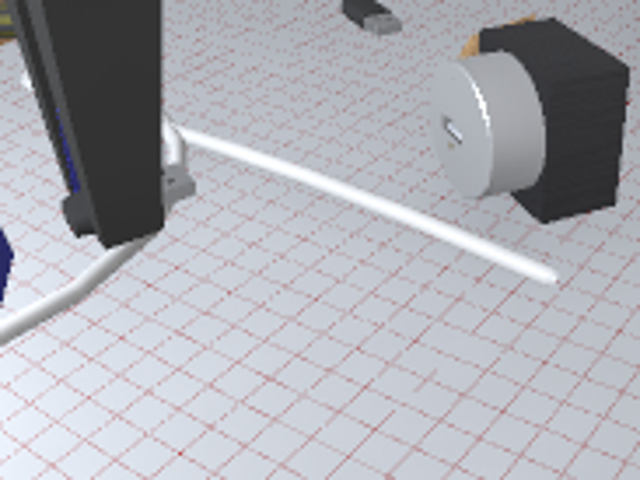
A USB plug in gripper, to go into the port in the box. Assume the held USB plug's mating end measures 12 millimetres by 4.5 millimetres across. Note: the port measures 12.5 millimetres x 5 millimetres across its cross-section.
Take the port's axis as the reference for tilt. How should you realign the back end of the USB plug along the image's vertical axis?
Tilt it up
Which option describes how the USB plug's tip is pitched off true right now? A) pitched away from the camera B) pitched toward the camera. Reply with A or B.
A
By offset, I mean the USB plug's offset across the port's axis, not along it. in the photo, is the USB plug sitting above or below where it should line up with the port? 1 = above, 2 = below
1
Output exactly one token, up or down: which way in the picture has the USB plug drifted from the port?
up
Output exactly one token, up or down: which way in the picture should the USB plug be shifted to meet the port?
down
